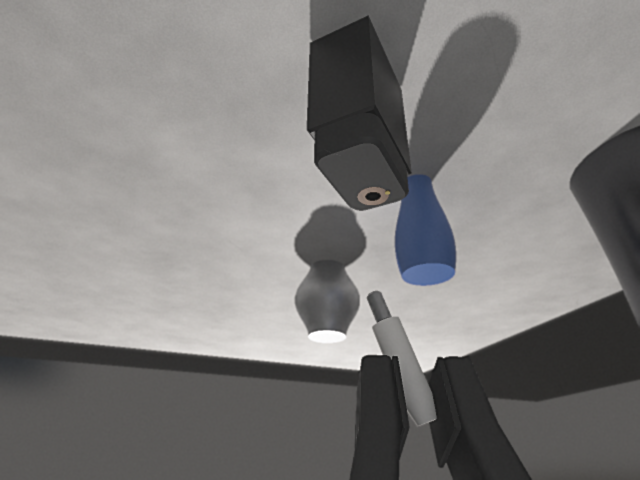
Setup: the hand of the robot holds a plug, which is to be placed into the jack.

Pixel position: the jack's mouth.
(373, 196)

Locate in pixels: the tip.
(373, 293)

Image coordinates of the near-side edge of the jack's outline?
(372, 191)

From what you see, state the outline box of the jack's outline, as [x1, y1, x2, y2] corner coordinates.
[365, 191, 380, 200]

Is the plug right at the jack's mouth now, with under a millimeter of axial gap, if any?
No

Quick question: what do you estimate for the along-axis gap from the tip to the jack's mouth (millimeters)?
39.6 mm

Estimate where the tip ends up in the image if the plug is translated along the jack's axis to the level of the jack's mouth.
(367, 198)

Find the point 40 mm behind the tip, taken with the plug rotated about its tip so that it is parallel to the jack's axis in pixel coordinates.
(379, 419)

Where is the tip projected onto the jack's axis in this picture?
(378, 291)

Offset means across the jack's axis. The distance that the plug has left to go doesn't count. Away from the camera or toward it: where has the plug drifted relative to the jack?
Away from it

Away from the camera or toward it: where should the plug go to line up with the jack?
Toward it

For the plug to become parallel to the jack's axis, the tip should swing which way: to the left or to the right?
Right

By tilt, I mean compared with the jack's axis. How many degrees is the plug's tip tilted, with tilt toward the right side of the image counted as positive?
-18.7°

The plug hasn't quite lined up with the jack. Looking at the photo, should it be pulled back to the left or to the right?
It should be pulled back to the right.

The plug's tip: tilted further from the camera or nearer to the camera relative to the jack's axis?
Nearer

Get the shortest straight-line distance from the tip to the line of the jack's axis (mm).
2.3 mm
